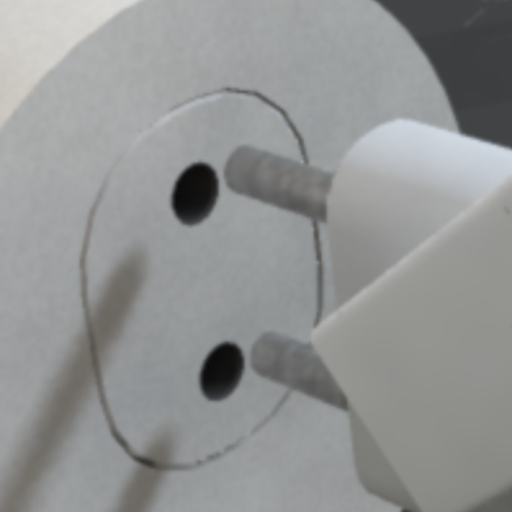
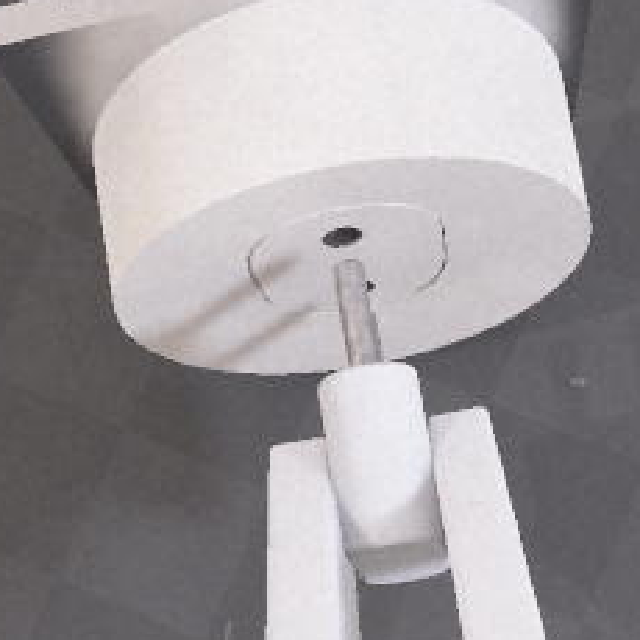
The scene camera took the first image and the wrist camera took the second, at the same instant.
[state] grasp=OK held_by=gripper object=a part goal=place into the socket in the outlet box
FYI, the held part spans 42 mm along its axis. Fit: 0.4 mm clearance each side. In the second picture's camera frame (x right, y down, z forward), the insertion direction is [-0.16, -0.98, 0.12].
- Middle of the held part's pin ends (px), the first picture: [250, 261]
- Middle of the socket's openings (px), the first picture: [209, 285]
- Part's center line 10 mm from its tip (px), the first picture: [329, 291]
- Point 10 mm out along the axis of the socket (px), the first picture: [284, 314]
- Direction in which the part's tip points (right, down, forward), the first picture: [-0.72, -0.30, 0.63]
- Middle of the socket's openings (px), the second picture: [349, 264]
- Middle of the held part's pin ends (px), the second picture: [355, 291]
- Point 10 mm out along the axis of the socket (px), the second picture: [360, 326]
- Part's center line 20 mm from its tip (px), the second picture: [377, 420]
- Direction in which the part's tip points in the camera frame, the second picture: [-0.16, -0.98, 0.12]
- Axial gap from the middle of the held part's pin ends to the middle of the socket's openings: 6.0 mm
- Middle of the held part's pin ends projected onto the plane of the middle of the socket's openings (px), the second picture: [348, 252]
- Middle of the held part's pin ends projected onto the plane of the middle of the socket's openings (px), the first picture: [205, 245]
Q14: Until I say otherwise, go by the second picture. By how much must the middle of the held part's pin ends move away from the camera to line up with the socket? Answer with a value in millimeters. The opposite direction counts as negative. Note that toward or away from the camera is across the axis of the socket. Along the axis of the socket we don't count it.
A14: 4.1
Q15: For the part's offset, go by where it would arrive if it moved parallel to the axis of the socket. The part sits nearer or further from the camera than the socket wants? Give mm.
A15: Nearer, 4.1 mm.
